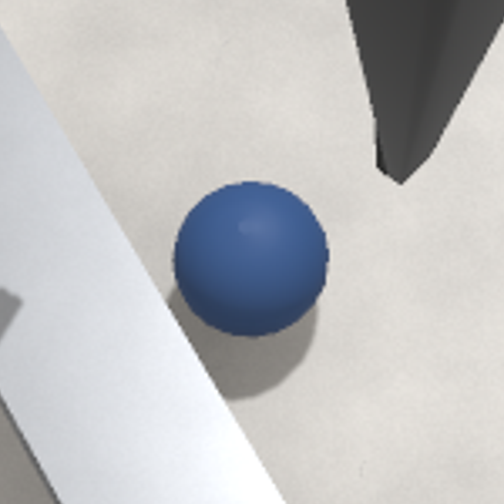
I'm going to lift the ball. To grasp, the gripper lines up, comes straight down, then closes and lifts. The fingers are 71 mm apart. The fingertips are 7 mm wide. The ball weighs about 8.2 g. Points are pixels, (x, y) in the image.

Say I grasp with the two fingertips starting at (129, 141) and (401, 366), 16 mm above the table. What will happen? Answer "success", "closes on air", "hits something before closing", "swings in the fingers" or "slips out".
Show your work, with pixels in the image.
Way in: clear.
The fingers overlap it by 13 mm from their tips.
Width at the pads: 28 mm
Once gripped, the pads press on it about 10° from head-on.
Weight: about 8.2 g
Center of mass: (251, 259), 2 mm horizontally from the middle of where it's gripped
The pads can hold that.
Answer: success
